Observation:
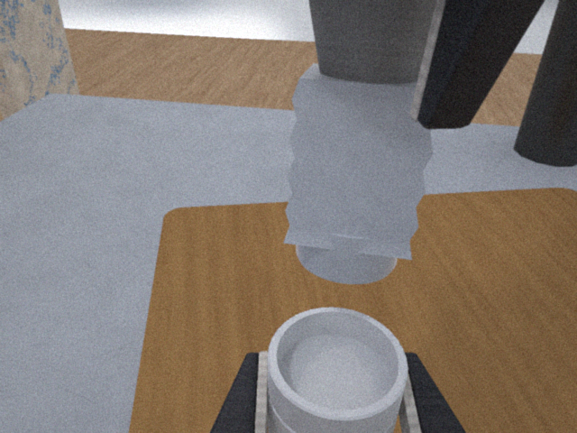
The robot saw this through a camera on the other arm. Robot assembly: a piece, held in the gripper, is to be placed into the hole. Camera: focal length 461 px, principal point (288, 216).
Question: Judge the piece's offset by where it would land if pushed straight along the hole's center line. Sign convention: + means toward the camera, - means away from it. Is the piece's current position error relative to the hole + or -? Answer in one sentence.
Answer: The error is -.

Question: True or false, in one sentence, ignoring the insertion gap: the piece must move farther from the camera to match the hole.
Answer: False, it must not move farther from the camera.
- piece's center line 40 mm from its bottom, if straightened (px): (366, 69)
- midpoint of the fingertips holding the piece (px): (375, 70)
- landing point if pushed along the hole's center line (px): (340, 300)
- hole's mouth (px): (337, 355)
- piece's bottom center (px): (345, 257)

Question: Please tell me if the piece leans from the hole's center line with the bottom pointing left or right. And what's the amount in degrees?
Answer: left, 1°
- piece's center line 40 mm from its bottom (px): (369, 63)
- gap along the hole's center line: 13 mm
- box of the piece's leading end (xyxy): [298, 235, 392, 284]

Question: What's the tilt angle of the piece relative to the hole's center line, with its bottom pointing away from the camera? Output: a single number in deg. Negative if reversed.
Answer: -8

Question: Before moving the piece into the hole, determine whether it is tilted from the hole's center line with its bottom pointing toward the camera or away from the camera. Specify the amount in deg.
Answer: toward, 8°
